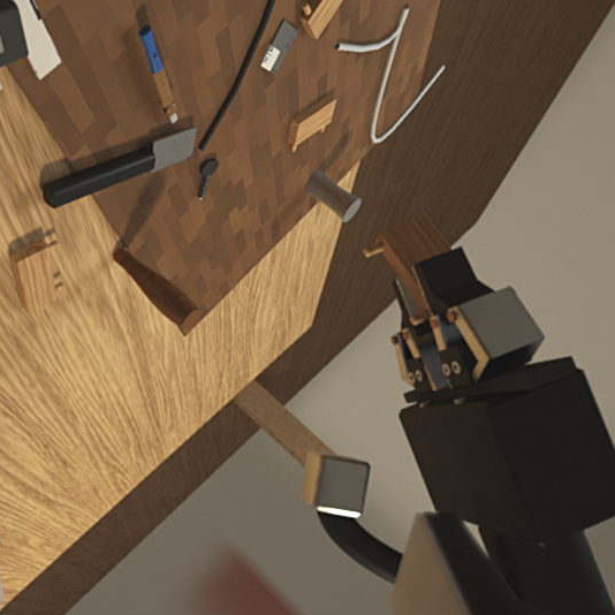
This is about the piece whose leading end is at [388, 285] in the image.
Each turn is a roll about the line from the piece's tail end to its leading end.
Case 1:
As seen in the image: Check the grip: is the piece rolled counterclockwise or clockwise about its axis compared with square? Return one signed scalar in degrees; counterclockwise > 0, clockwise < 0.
21
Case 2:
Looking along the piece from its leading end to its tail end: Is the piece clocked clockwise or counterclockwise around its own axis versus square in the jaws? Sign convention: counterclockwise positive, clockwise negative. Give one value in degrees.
21
